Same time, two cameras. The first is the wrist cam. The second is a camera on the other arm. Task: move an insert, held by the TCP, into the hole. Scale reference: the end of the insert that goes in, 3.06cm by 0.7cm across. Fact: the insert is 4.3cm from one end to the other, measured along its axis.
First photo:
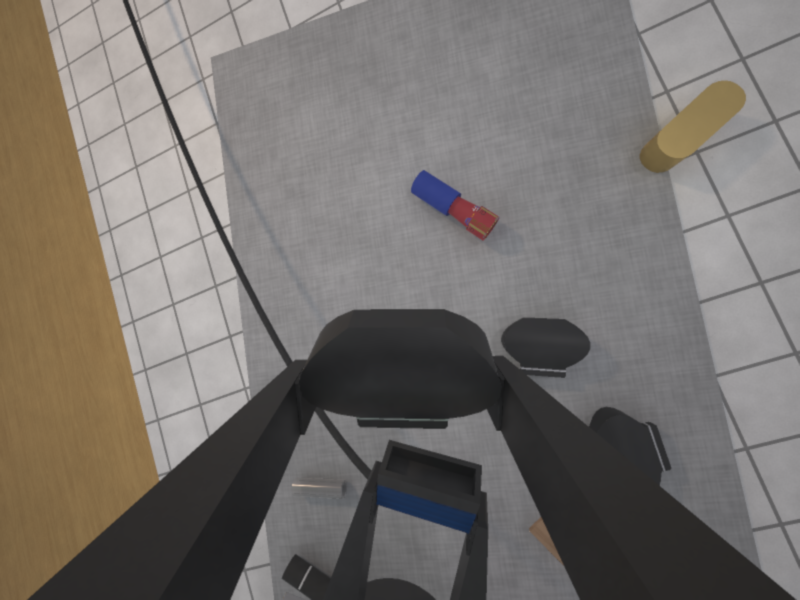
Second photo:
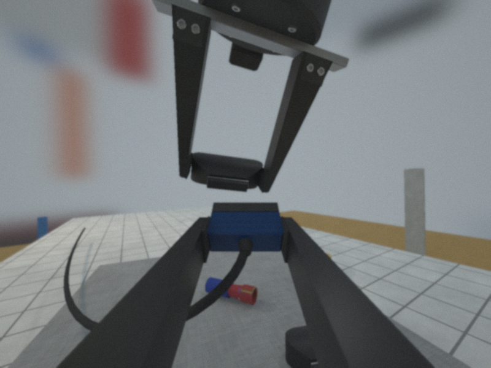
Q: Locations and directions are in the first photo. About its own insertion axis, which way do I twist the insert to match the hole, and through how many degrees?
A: Clockwise, through 11 degrees.
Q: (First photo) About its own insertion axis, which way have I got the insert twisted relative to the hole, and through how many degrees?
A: Counterclockwise, through 11 degrees.
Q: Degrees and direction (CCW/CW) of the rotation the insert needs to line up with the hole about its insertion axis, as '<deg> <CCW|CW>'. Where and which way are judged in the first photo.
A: 11 CW
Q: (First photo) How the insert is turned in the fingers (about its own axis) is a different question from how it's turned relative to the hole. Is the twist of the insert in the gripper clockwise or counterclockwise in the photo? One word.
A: clockwise
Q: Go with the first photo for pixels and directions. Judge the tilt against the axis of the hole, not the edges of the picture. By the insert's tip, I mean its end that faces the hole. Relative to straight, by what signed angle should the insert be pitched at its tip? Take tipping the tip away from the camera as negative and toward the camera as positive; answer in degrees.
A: -2°
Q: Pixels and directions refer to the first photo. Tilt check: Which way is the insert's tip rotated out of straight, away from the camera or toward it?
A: The tip is rotated 2° toward the camera.
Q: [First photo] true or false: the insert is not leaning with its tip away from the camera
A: true
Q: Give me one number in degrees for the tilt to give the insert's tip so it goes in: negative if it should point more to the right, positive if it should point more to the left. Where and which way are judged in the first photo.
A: +6°
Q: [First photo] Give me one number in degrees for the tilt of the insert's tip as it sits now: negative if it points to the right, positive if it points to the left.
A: -6°
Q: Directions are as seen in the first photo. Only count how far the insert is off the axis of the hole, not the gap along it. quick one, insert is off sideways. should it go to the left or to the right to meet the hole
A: to the right
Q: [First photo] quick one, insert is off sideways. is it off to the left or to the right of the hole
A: to the left
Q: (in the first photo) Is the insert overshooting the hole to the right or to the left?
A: left
